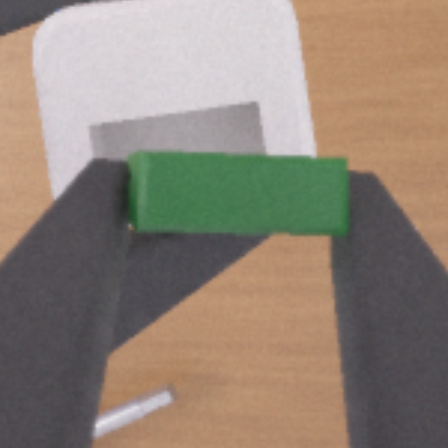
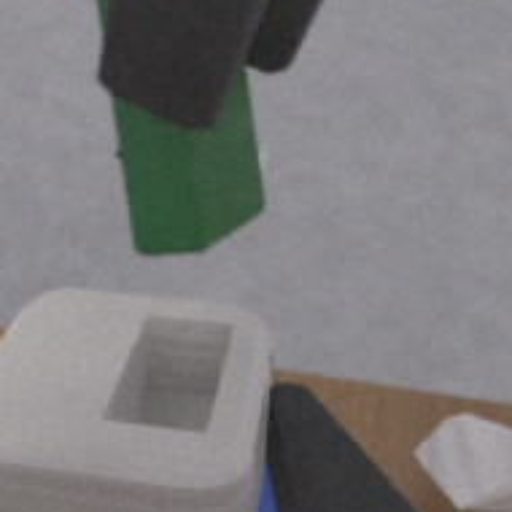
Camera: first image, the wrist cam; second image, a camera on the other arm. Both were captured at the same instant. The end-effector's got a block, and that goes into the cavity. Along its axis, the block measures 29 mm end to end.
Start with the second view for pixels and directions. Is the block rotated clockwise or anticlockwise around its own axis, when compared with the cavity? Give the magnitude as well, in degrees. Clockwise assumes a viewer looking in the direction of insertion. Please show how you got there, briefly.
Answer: Across its leading end, its midline runs from x=179, y=236 to x=232, y=232
Matched to the cavity, that would run from x=177, y=237 to x=234, y=231
So it's rolled about 11° clockwise
So: 11° clockwise
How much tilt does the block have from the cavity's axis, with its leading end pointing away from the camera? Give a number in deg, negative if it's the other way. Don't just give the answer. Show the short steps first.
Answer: If it were straight, the block would be seen about 68° from end-on
It's seen about 80° from end-on
Its tail end leans 80 - 68 = 12° further from the camera, so its leading end points nearer to the camera
So: -12
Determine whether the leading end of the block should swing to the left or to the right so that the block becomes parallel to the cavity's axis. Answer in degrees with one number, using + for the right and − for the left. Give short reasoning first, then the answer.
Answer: Leading end at x=205, y=234
10 mm back along its center line: x=190, y=131
If it were straight, that would be at x=209, y=134
The difference has a component of 18.9 px to the left
At about 10.65 px/mm, that's 18.9 / 10.65 = 1.8 mm
Its tail end leans asin(1.8 / 10) = 10° that way, so its leading end points to the right
So: -10
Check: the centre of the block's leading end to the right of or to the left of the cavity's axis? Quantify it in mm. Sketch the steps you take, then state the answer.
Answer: Leading end at x=205, y=234, cavity at x=173, y=367
Gap along the axis ≈ 12.6 mm
Pushed straight in, it lands at x=201, y=351
Its miss has a component of 26.8 px to the right
Scale that way ≈ 10.19 px/mm
Offset = 26.8 / 10.19 = 2.6 mm
So: 2.6 mm right
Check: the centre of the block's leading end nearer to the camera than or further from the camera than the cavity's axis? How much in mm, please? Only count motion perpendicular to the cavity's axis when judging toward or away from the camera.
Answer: 3.5 mm further
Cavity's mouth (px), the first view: x=178, y=151
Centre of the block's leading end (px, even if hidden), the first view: x=207, y=189
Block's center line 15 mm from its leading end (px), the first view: x=225, y=191
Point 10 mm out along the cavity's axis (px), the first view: x=173, y=170
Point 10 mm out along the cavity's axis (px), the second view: x=176, y=273
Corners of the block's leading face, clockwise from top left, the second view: x=144, y=256, x=208, y=219, x=259, y=215, x=202, y=252
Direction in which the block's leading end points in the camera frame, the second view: [0.15, 0.98, 0.09]
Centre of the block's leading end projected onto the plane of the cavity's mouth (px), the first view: x=211, y=163
